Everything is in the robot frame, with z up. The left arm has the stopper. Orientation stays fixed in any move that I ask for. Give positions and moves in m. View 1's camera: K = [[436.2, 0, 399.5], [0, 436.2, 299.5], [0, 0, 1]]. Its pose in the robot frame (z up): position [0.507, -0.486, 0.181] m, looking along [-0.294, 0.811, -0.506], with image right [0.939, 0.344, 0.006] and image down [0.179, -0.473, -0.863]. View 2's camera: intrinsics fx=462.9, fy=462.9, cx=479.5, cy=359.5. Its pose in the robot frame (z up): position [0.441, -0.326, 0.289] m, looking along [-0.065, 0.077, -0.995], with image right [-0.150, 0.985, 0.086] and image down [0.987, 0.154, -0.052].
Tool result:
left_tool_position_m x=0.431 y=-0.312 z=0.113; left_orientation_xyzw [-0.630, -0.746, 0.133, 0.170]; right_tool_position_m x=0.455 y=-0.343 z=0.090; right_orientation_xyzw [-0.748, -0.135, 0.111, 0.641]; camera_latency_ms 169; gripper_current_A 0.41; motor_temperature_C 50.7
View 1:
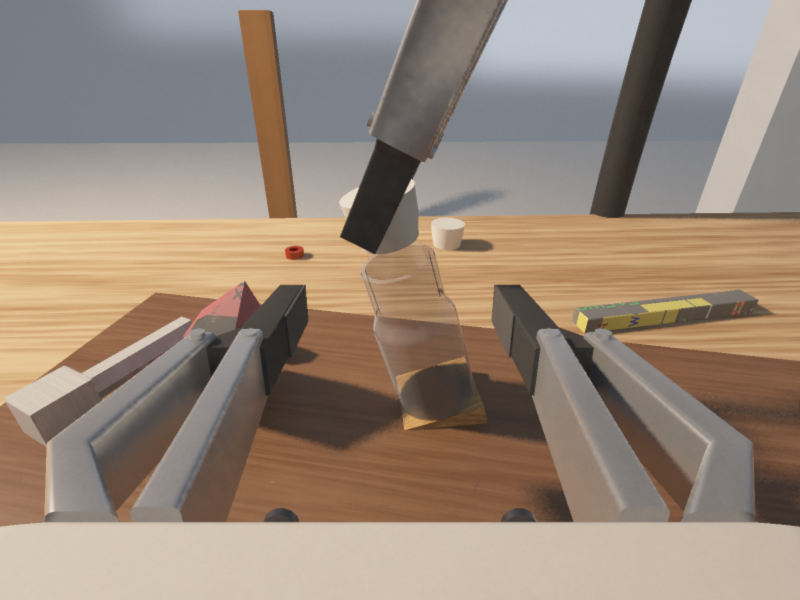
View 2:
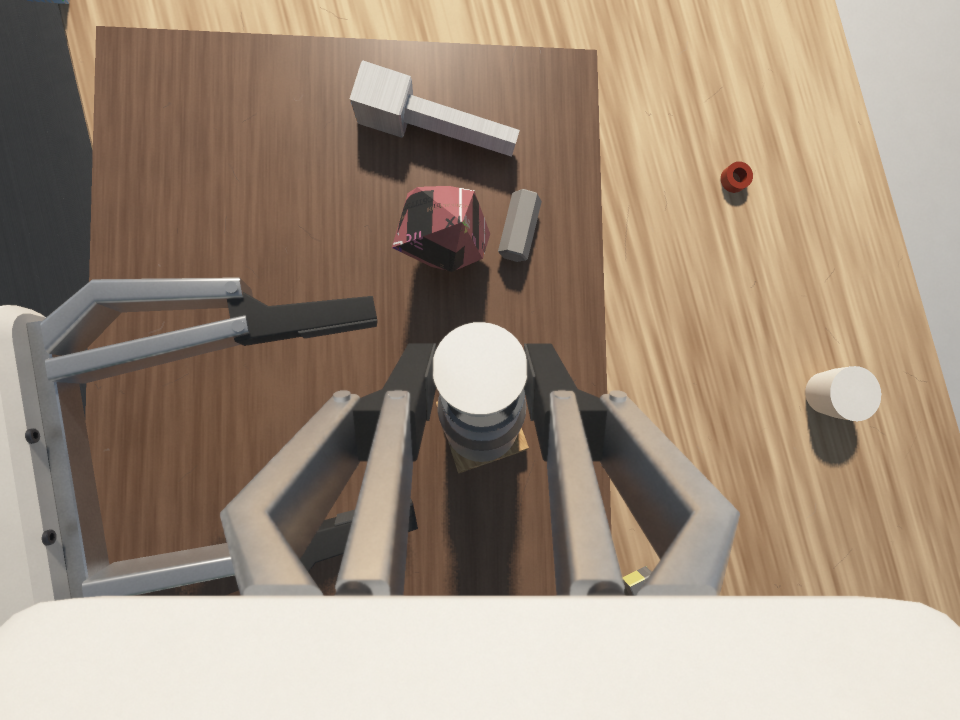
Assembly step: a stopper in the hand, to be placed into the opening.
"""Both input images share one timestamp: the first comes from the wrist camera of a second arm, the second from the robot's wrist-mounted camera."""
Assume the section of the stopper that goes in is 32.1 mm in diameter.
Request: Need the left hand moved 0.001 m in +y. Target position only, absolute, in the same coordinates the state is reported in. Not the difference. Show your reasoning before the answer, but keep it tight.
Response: Now at x=0.431 y=-0.312 z=0.113
Move by x=0.000 y=0.001 z=0.000
x: 0.431 + 0.000 = 0.431
y: -0.312 + 0.001 = -0.311
z: 0.113 + 0.000 = 0.113
Answer: x=0.431 y=-0.311 z=0.113
